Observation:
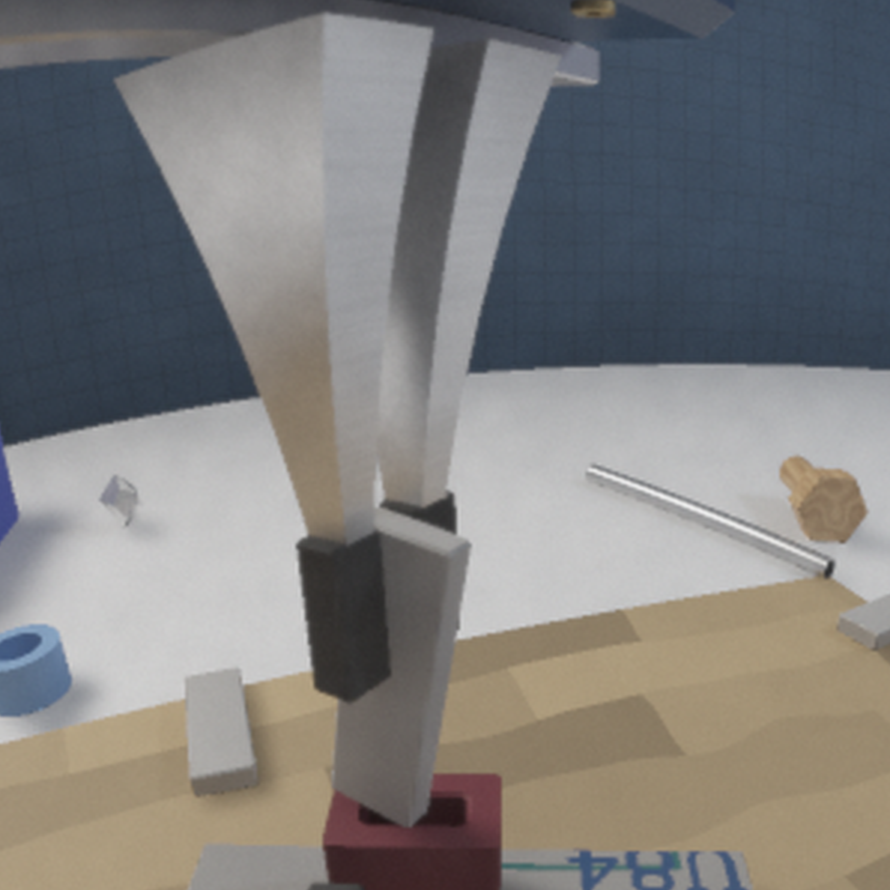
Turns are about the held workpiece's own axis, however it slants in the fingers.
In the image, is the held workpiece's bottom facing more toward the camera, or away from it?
Away
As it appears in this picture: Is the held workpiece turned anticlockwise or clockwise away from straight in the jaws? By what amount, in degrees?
Anticlockwise, 5°
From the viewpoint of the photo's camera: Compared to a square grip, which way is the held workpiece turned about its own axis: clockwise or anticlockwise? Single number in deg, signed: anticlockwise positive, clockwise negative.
5
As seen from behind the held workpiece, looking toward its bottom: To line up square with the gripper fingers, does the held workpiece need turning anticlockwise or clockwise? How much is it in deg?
Clockwise, 5°
